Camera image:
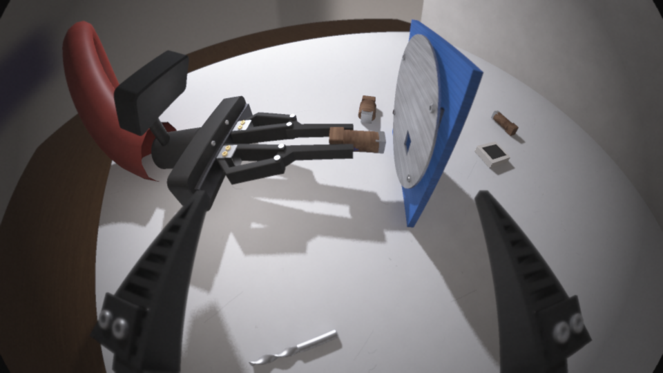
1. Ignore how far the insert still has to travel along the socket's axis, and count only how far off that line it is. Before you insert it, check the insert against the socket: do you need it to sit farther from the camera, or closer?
Closer
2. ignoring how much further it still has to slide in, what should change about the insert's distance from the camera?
make it closer
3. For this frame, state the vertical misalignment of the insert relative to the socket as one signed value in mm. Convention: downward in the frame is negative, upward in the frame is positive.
-1.5 mm
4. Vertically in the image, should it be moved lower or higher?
Higher
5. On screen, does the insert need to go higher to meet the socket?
Yes
